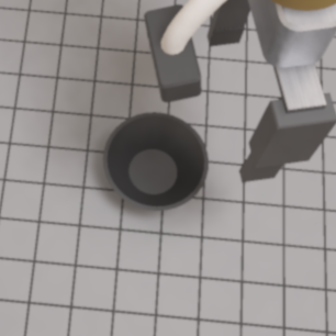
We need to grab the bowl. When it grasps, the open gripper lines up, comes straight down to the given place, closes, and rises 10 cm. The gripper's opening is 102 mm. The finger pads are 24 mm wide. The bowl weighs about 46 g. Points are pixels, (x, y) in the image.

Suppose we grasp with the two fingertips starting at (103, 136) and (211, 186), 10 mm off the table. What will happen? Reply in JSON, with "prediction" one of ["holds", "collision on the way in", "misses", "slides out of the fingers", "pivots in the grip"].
{"prediction": "holds"}
